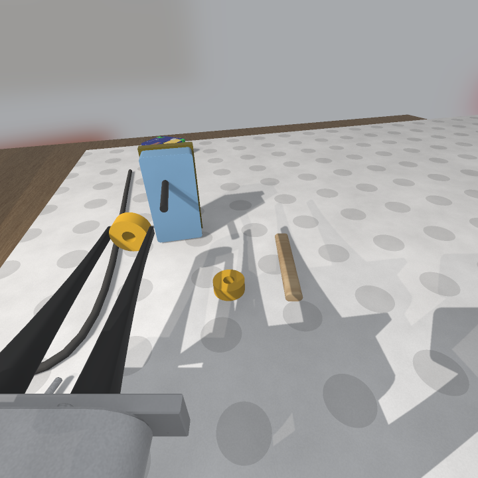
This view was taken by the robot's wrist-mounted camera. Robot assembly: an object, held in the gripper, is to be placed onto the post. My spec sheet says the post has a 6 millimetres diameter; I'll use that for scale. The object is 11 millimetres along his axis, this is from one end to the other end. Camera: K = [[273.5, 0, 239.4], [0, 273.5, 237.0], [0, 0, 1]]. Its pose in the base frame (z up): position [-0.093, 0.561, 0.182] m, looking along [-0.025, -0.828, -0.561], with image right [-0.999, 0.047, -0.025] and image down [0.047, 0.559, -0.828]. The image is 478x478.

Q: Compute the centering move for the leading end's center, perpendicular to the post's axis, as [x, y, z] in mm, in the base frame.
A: [-20.0, -3.1, 3.1]
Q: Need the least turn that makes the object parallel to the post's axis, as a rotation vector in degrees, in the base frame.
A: [4, 1, 12]
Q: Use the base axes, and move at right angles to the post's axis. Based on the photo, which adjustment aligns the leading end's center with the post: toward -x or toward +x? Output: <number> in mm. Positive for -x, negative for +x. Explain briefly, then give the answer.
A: Move to the right ≈ 18.3 mm, along [-0.94, -0.15, -0.31]
Move away from the viewer ≈ -9.2 mm, along [0.31, 0.05, -0.95]
x: 18.3 × -0.94 + -9.2 × 0.31 = -20.1 mm
=> +20.1
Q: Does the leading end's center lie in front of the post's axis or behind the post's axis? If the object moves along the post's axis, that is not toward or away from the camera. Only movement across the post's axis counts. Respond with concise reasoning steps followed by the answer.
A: Leading end at (133, 227), post at (163, 208)
Gap along the axis ≈ 16.4 mm
Pushed straight on, it lands at (136, 215)
Its miss has a component of 11.0 px away from the viewer
Scale that way ≈ 1.2 px/mm
Offset = 11.0 / 1.2 = 9.2 mm
=> behind
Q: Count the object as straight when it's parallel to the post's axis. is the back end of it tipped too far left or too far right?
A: left
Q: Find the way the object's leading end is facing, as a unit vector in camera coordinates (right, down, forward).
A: [0.00, -0.62, 0.78]
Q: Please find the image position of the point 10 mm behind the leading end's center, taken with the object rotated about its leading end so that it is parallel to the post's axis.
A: (132, 235)
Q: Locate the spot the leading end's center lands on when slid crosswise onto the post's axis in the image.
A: (163, 219)
